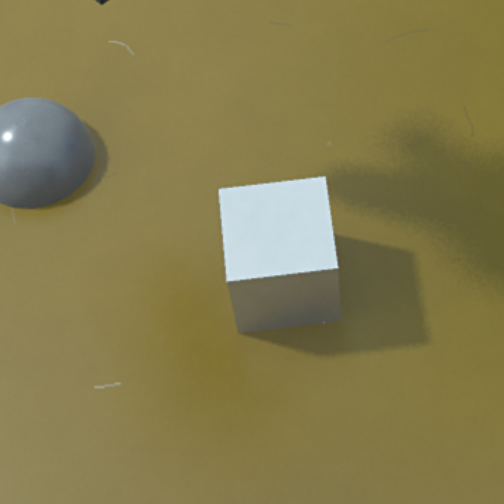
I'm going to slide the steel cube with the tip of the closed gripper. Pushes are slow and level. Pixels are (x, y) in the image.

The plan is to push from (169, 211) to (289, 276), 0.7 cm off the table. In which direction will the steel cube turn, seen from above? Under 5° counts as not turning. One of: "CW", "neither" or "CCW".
CW
